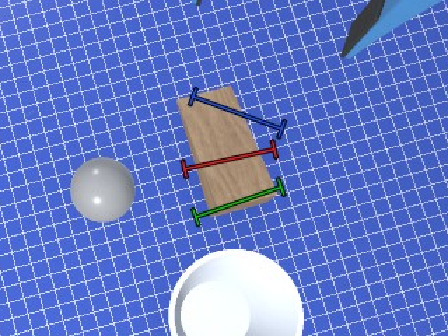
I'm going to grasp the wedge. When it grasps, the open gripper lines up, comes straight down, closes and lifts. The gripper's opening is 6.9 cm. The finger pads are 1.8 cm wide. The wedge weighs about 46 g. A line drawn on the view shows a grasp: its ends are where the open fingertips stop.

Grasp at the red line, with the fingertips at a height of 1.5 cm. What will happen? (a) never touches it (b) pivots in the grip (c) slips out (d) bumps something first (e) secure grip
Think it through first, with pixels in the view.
Open fingertips: (184, 169) and (274, 149)
Way in: clear.
The fingers overlap it by 1.0 cm from their tips.
Width at the pads: 4.3 cm
Once gripped, the pads press on it head-on.
Weight: about 46 g
Center of mass: (228, 164), 0.2 cm horizontally from the middle of where it's gripped
The pads can hold that.
Answer: e
